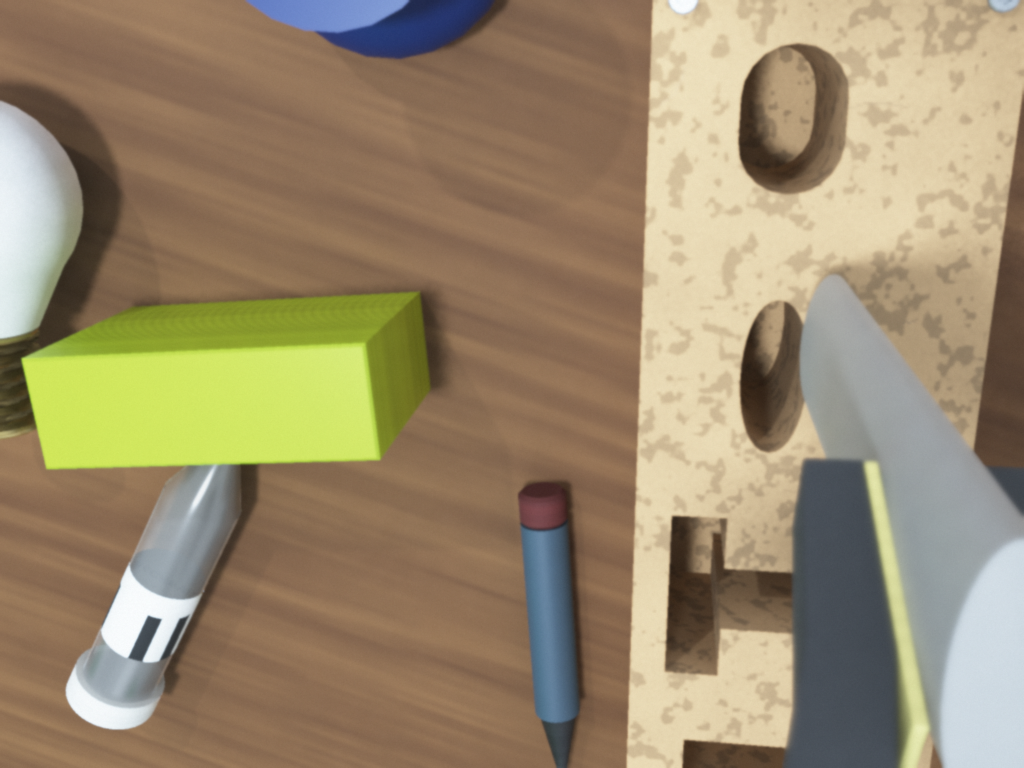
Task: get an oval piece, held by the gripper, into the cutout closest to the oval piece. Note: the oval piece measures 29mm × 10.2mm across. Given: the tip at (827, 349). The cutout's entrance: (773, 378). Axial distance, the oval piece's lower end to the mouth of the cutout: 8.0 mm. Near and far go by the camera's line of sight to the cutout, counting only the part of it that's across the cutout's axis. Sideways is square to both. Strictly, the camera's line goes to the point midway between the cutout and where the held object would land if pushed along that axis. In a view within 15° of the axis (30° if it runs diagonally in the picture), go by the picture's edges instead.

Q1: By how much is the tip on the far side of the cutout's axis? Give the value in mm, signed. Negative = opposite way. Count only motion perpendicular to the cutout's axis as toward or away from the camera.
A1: -4.1
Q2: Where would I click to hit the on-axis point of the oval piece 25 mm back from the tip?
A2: (848, 388)
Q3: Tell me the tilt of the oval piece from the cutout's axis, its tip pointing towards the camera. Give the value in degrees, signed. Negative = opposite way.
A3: 0
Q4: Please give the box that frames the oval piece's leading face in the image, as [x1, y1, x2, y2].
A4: [799, 276, 856, 418]
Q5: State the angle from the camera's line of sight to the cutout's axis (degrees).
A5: 18
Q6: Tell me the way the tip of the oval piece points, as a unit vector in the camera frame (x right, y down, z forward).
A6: [0.13, -0.30, 0.94]
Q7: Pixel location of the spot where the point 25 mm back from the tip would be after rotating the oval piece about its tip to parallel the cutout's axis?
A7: (848, 387)
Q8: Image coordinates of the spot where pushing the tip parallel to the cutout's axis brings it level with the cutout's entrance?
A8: (822, 338)
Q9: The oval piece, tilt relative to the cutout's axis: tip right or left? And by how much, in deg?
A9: 0°
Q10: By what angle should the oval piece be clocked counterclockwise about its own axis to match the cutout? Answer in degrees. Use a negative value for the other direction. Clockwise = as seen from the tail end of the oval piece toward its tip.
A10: 0
